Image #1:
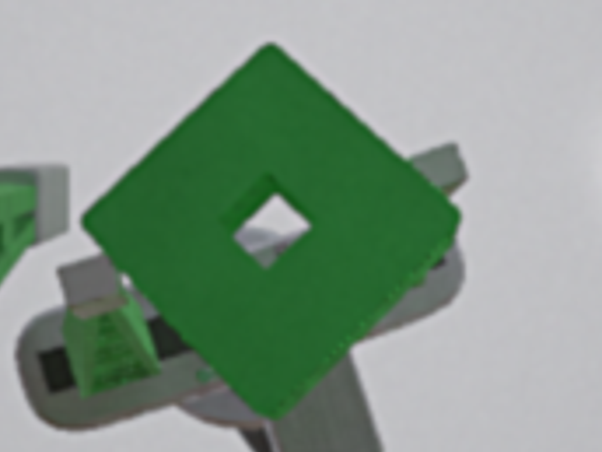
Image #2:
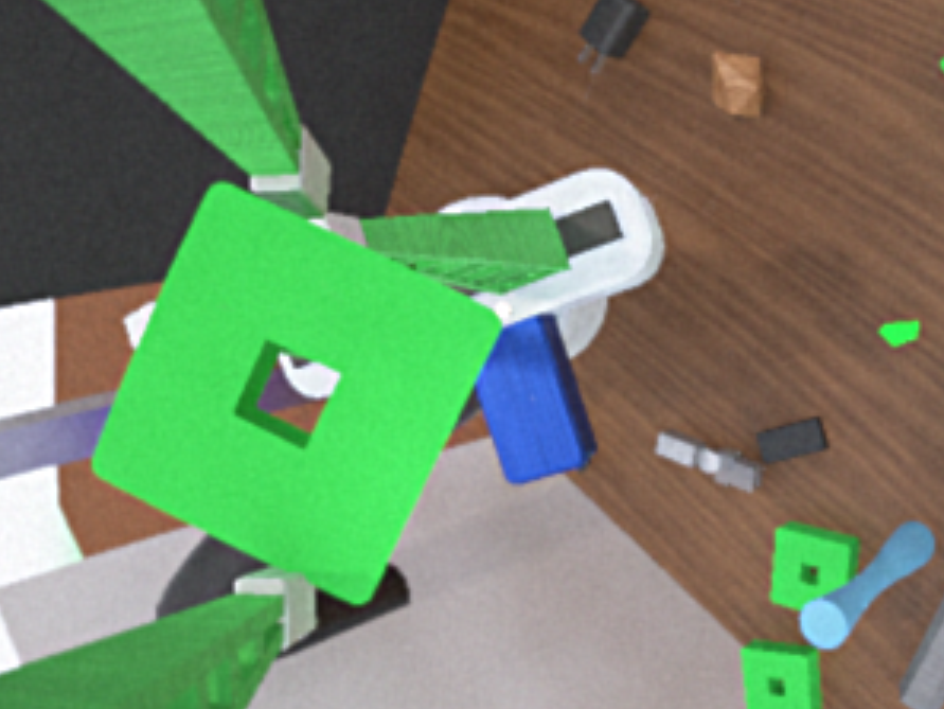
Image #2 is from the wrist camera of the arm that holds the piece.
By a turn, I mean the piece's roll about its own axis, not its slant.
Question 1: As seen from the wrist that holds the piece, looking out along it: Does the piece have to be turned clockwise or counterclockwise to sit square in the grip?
counterclockwise
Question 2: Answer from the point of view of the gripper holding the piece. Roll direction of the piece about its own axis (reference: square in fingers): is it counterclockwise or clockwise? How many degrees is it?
25° clockwise
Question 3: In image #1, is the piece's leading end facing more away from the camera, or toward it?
toward
